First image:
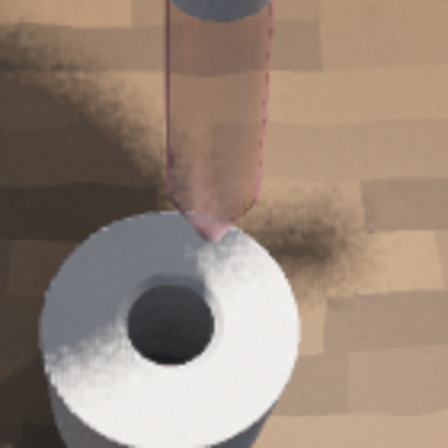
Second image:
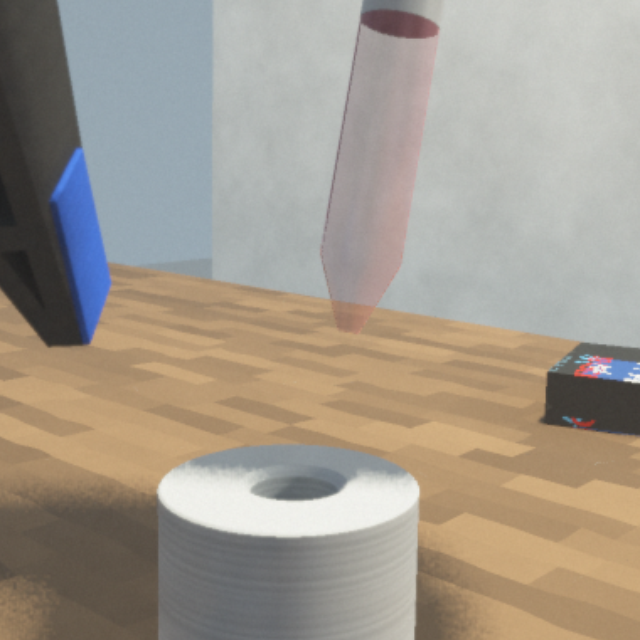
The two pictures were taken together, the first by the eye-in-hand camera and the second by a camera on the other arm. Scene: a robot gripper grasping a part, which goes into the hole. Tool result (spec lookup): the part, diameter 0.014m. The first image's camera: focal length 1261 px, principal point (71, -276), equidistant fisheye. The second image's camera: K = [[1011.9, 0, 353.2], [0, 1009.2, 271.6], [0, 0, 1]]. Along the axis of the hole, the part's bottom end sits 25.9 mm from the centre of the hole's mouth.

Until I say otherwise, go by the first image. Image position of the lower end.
(211, 232)

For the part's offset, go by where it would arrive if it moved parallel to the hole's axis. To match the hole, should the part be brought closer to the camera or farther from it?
Closer

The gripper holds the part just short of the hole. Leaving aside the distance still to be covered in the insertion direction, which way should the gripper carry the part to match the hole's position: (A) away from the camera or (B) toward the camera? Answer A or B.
B

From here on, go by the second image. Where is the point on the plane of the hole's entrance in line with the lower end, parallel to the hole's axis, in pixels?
(344, 479)

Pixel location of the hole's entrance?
(294, 481)

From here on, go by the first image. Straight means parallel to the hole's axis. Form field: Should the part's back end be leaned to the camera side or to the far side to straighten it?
The back end should be leaned 14.2° to the camera side.

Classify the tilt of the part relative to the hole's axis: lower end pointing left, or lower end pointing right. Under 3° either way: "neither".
right

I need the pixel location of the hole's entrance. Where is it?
(170, 322)

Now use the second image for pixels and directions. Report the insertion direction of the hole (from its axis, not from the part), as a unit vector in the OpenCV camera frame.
[-0.02, 0.99, 0.14]

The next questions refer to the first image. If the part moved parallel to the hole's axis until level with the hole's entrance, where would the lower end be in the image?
(201, 284)

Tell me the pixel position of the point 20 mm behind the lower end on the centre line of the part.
(214, 153)

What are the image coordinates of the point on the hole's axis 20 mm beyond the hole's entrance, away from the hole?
(175, 286)

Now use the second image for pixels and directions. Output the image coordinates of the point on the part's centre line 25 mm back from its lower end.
(372, 188)

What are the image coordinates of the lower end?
(348, 332)

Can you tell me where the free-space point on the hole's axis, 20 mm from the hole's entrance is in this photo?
(296, 367)

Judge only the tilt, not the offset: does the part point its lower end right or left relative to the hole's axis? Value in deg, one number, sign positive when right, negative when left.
-8.6

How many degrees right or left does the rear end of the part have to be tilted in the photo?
8.6° left.
